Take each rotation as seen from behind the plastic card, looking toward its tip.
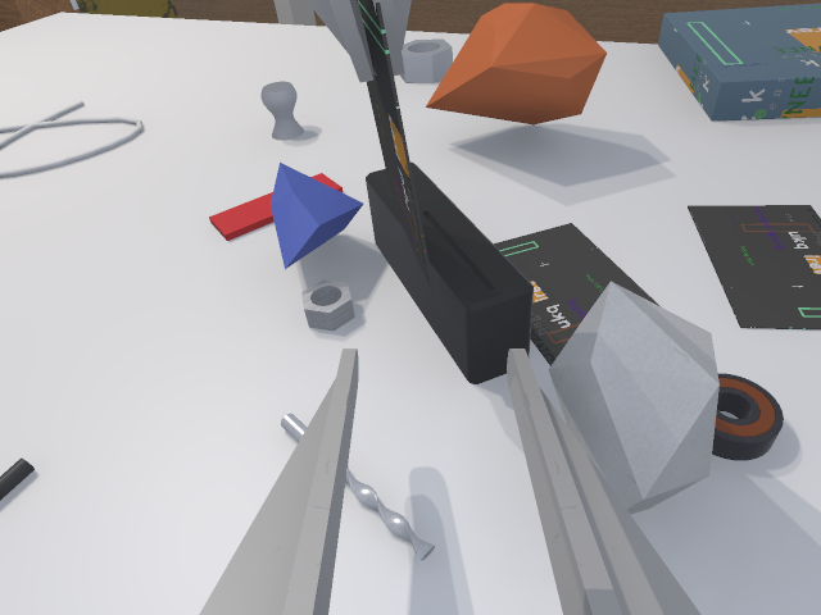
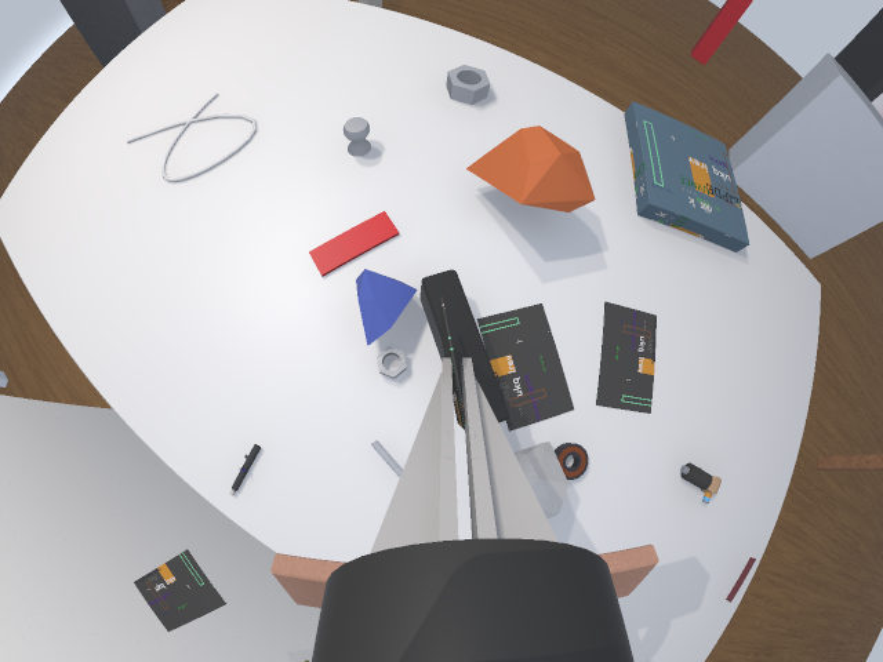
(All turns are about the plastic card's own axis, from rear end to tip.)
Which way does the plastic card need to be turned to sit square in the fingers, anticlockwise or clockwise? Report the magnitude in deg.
11 deg clockwise

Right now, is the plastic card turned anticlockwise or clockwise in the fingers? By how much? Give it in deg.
11 deg anticlockwise
